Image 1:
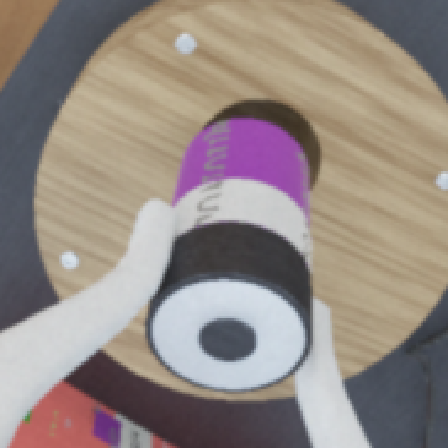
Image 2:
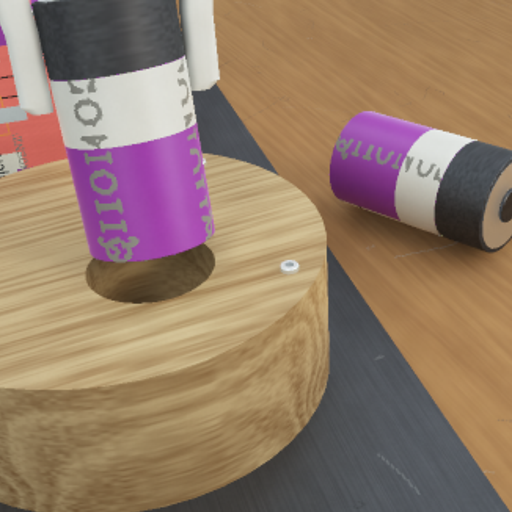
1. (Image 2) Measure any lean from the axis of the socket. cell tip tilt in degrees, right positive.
2

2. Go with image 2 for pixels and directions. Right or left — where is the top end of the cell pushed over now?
It is pushed over to the left.

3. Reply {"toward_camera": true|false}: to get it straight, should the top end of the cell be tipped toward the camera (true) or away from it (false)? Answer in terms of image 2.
{"toward_camera": true}

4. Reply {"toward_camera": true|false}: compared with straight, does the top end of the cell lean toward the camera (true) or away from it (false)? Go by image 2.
{"toward_camera": false}

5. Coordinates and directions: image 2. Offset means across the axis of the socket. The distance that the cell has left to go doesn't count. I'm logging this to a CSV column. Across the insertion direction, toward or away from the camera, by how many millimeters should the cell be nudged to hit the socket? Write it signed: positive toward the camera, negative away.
3.7

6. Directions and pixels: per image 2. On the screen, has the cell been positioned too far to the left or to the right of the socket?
It has been positioned too far to the right.

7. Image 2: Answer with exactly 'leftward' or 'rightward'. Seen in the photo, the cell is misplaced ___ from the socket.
rightward

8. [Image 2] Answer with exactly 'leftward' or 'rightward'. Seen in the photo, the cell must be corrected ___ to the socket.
leftward
